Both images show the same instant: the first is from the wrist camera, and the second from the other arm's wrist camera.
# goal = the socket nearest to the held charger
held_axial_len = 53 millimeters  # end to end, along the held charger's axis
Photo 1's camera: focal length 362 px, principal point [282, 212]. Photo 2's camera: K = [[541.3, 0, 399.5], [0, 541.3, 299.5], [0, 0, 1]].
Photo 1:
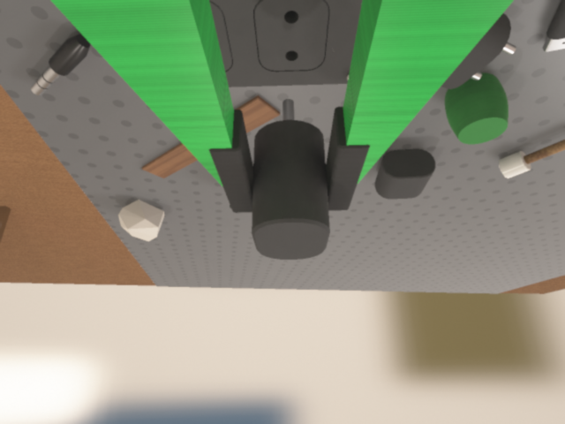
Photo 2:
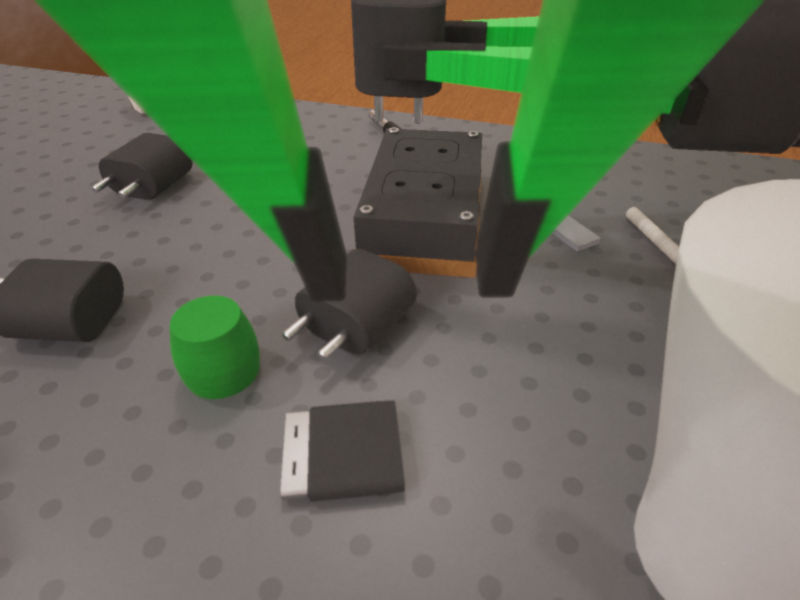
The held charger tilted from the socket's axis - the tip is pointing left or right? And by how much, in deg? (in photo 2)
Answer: Left, 1 degree
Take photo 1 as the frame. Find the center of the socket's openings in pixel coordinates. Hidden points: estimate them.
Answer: [291, 37]
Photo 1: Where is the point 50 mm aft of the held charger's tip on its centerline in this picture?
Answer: [290, 234]
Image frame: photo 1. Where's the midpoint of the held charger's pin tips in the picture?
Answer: [288, 117]
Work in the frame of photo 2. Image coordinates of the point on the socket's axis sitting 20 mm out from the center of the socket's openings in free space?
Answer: [419, 148]
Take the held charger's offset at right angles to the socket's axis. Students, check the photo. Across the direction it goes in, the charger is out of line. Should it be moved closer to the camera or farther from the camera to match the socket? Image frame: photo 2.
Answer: Closer
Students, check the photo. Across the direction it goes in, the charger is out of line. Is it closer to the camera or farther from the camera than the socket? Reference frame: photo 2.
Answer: Farther
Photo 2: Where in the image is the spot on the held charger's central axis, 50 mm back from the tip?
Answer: [398, 6]
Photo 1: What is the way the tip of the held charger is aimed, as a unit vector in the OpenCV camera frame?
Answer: [-0.01, -0.91, 0.41]
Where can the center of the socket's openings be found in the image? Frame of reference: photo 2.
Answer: [418, 185]
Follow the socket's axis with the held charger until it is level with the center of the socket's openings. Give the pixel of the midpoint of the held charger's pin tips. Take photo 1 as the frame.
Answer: [287, 57]
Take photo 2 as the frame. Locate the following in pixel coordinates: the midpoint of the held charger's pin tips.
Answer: [398, 121]
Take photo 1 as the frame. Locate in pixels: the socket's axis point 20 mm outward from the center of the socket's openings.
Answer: [292, 74]
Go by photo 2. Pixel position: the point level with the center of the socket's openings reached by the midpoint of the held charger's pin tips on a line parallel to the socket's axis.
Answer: [399, 182]
